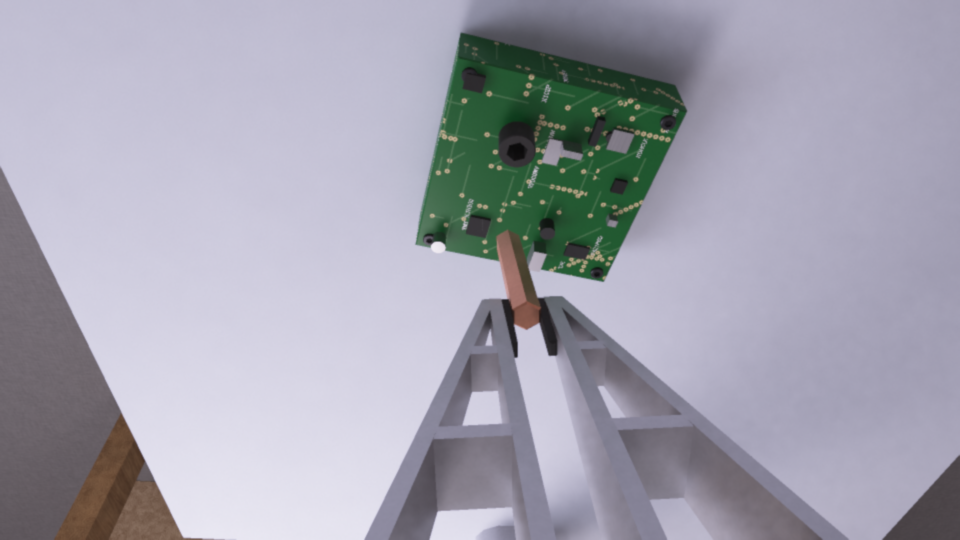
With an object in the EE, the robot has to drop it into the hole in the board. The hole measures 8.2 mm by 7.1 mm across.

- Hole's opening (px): [517, 151]
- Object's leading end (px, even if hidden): [507, 241]
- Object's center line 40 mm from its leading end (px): [522, 298]
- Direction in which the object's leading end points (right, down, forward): [-0.05, -0.41, 0.91]
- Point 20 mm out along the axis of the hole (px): [518, 181]
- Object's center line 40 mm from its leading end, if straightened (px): [509, 335]
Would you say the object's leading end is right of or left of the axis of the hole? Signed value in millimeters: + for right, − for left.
-4.1
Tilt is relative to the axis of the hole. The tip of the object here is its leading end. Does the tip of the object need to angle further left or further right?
Further right
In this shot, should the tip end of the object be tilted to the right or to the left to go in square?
It should be tilted to the right.
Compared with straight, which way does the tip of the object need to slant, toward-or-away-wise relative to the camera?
Toward the camera
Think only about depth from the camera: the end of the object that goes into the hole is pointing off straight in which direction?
Away from the camera
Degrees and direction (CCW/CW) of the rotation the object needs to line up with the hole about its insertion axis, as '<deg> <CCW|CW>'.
14 CW
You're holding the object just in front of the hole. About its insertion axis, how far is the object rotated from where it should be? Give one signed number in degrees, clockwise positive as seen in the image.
-14°
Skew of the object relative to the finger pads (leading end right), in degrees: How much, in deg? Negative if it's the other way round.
0
